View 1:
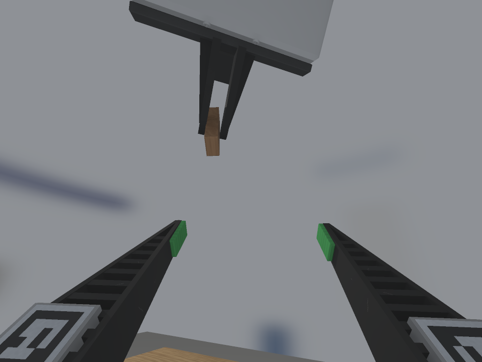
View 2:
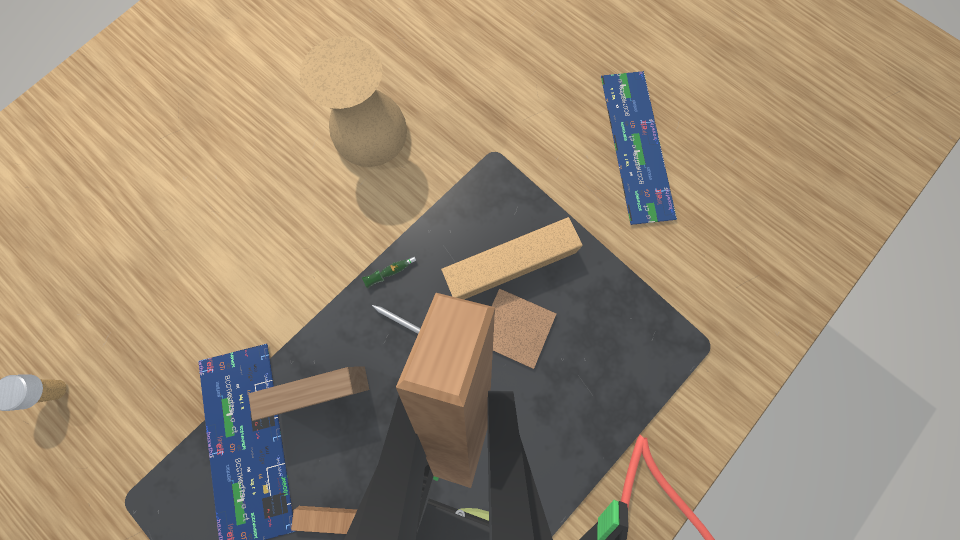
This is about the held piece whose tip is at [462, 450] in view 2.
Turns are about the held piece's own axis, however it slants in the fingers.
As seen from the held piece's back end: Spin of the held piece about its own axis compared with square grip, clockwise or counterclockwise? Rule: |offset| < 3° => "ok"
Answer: clockwise
